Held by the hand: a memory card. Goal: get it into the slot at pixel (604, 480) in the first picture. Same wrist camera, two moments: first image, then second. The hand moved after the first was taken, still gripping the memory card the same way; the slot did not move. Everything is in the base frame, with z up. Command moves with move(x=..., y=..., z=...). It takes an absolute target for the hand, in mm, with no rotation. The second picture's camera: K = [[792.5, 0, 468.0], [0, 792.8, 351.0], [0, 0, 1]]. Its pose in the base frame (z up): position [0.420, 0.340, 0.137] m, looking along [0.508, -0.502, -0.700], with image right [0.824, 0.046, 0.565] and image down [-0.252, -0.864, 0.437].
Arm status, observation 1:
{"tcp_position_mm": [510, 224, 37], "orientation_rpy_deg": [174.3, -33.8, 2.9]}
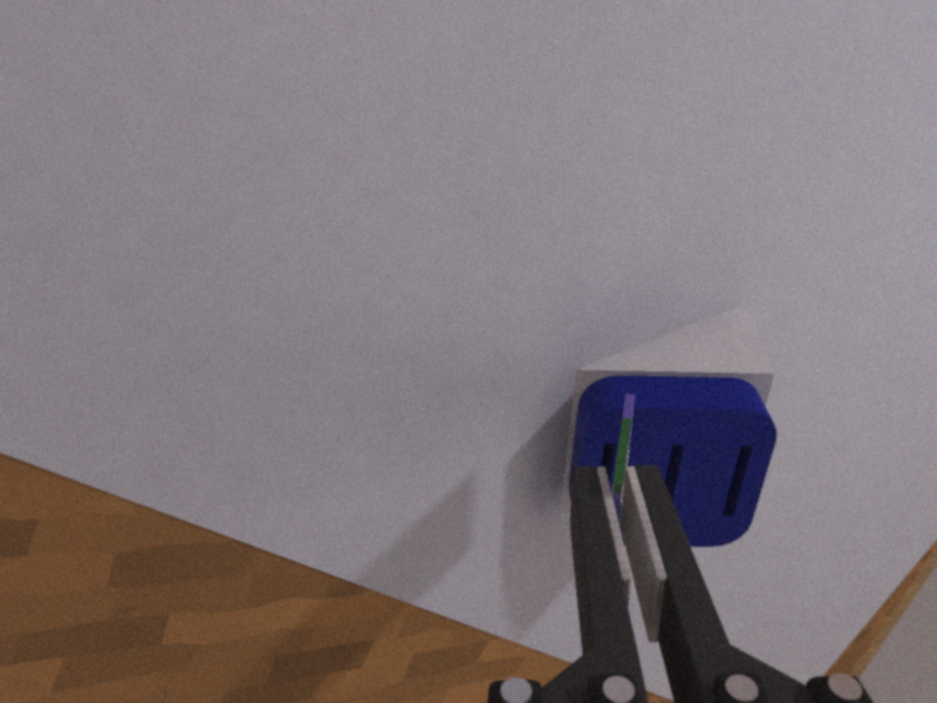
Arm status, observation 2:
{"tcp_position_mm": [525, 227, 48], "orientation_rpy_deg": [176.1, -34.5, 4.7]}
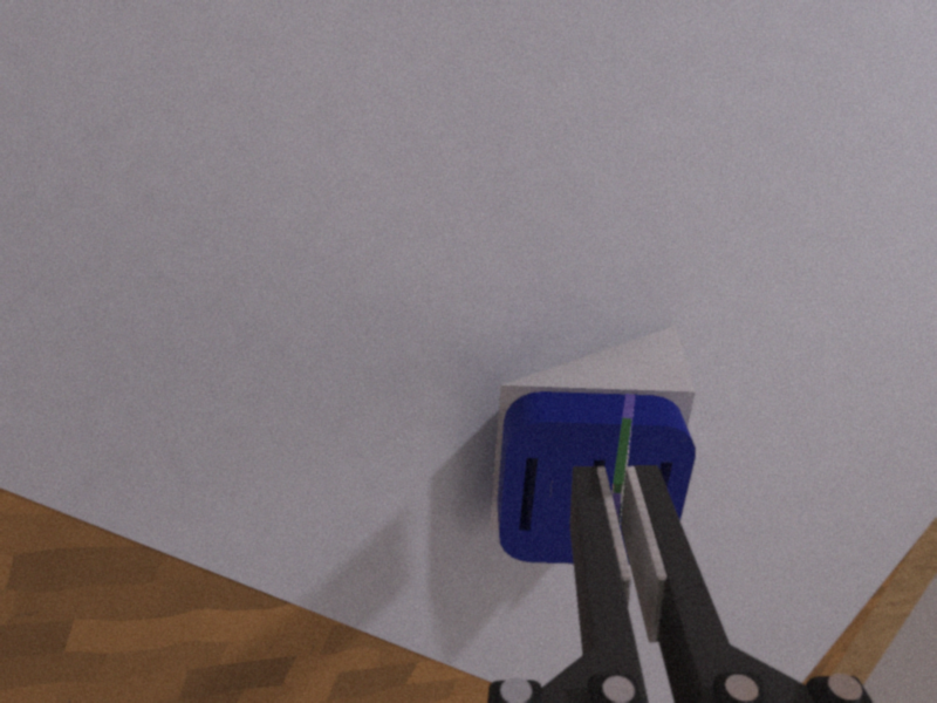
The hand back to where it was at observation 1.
move(x=510, y=224, z=37)
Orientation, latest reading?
[176.1, -34.5, 4.7]
